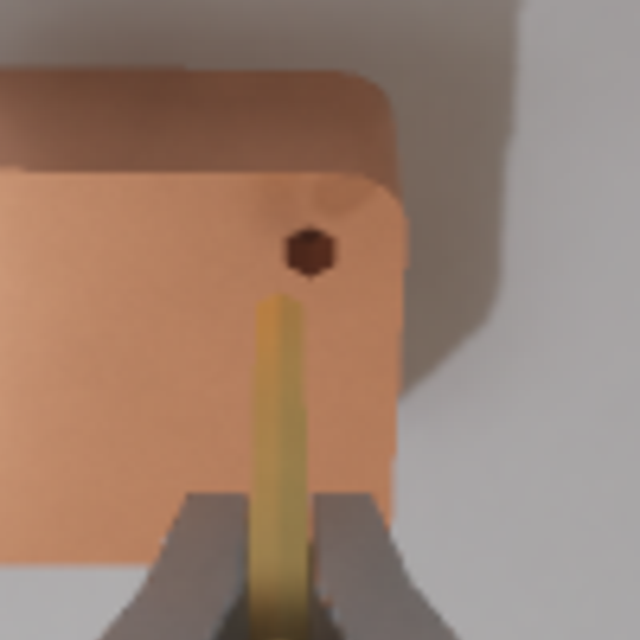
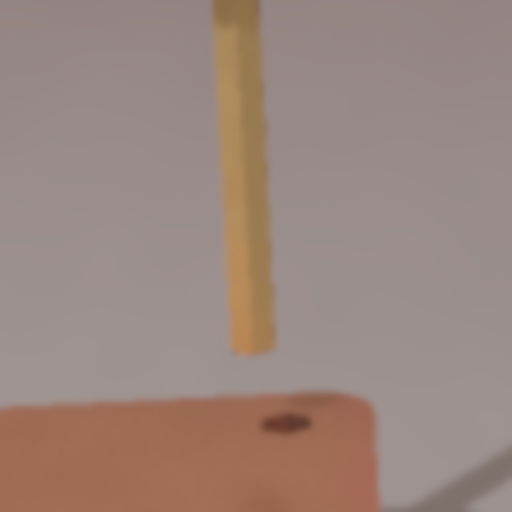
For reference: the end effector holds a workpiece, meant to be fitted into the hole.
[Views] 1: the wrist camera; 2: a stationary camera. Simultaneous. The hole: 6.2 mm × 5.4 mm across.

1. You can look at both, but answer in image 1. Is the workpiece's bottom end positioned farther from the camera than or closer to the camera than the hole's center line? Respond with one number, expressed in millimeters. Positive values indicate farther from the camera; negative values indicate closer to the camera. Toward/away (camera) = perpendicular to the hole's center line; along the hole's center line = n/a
1.0
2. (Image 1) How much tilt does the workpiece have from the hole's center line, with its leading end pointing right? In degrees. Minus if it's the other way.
0
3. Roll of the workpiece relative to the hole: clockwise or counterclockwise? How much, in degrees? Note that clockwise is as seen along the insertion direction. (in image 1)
Hard to tell from this view: probably between 30° clockwise and 4° counterclockwise. A closer look or another angle would help.
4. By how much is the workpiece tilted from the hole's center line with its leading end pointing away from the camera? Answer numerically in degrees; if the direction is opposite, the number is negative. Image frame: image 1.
0
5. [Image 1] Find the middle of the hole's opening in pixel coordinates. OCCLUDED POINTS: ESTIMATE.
(310, 252)
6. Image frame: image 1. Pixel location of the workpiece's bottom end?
(279, 312)
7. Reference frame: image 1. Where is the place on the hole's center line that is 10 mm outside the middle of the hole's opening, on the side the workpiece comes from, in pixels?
(311, 309)
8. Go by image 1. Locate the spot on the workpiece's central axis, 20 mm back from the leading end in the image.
(279, 444)
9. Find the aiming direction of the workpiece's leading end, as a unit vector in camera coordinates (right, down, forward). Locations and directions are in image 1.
[-0.07, -0.57, 0.82]
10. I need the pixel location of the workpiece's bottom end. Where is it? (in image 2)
(253, 348)
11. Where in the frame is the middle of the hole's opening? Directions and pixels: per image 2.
(286, 423)
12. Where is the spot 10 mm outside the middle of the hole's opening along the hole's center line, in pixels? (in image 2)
(282, 336)
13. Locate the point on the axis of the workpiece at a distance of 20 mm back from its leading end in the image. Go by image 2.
(244, 165)
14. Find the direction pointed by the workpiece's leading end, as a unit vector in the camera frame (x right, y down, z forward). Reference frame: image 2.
[0.09, 0.89, 0.45]
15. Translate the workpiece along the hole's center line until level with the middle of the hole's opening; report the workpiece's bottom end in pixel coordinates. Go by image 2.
(257, 428)
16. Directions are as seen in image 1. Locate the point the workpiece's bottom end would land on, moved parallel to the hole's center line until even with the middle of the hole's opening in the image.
(280, 260)
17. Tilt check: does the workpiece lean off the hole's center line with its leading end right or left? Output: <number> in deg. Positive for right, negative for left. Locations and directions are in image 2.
0
